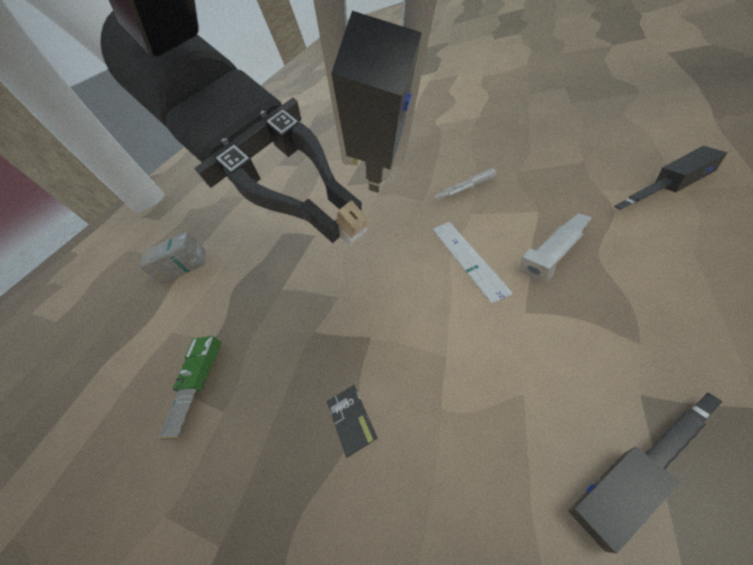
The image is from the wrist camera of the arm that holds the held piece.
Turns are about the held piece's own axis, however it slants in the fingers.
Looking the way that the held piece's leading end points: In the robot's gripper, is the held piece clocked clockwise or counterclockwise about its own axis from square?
Clockwise
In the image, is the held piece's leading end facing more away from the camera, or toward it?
Away
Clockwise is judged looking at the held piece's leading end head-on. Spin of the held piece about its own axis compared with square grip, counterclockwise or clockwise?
Counterclockwise
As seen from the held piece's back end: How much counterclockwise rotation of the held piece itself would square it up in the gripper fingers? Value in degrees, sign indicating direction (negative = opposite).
+17
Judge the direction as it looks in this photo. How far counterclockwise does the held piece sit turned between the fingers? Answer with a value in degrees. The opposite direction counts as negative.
-17
